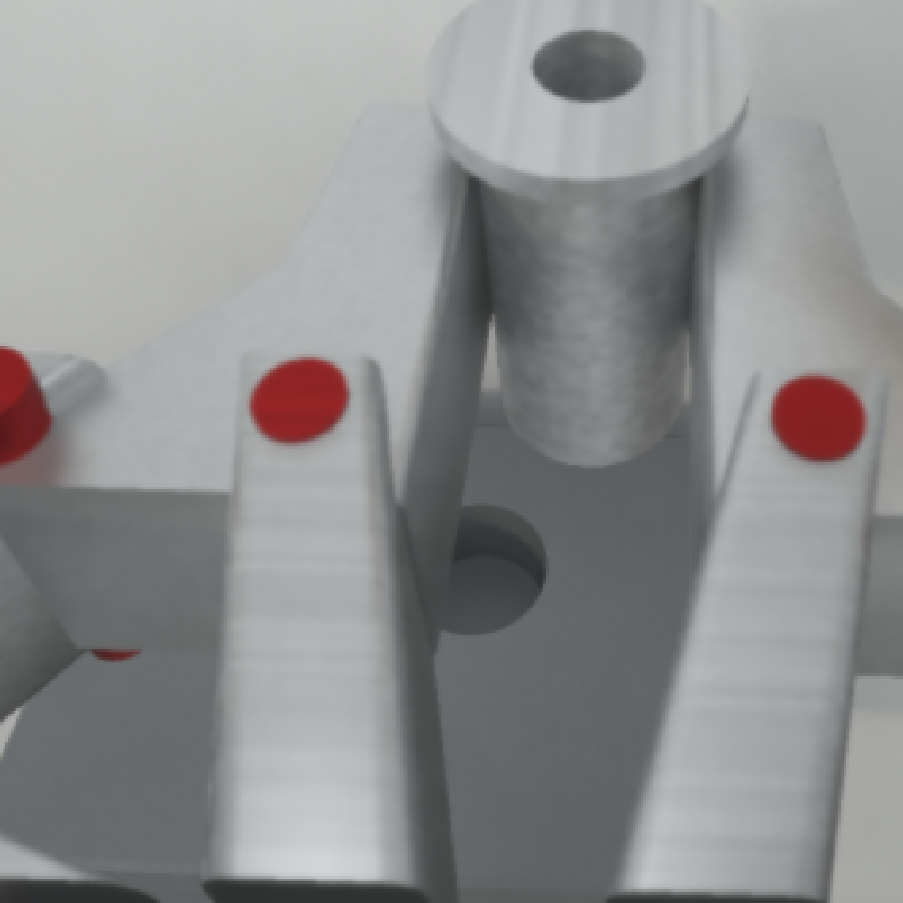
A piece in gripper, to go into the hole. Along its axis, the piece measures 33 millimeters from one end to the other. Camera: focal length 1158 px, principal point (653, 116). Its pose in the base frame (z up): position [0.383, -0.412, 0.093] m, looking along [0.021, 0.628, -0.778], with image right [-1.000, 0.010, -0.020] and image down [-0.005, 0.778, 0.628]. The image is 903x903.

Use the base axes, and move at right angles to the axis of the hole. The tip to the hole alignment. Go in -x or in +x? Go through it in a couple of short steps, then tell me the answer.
Move right ≈ -10.6 mm, along [-0.99, 0.08, -0.10]
Move away from the camera ≈ 10.7 mm, along [0.10, -0.01, -0.99]
x: -10.6 × -0.99 + 10.7 × 0.1 = 11.6 mm
So: +x
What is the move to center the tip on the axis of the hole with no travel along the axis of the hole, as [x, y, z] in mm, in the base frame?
[11.6, -0.9, -9.5]
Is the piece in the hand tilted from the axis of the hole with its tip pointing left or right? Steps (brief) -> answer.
Tip at (593, 384)
30 mm back along its center line: (589, 96)
If it were straight, that would be at (610, 82)
The difference has a component of 22.6 px left
At about 16.15 px/mm, that's 22.6 / 16.15 = 1.4 mm
Its rear end leans asin(1.4 / 30) = 3° that way, so its tip points right
So: right
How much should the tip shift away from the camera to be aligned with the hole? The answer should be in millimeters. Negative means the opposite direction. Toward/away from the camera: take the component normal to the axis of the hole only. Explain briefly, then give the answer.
Tip at (593, 384), hole at (476, 567)
Gap along the axis ≈ 44.9 mm
Pushed straight in, it lands at (576, 659)
Its miss has a component of 96.7 px towards the camera
Scale that way ≈ 9.07 px/mm
Offset = 96.7 / 9.07 = 10.7 mm
So: 10.7
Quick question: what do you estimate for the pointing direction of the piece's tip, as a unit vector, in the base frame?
[0.04, 1.00, -0.05]
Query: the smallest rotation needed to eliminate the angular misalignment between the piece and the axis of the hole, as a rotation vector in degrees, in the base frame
[3, 0, -2]
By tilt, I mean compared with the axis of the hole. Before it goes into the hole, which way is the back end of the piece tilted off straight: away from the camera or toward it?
The back end is tilted 3° toward the camera.
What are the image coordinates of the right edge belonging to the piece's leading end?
(683, 380)
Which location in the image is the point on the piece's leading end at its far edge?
(589, 312)
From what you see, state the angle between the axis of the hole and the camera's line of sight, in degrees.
30
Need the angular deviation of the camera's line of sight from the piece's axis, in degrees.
35
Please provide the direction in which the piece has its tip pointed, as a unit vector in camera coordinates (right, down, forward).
[-0.03, 0.74, 0.67]
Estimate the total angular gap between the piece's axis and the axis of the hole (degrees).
4
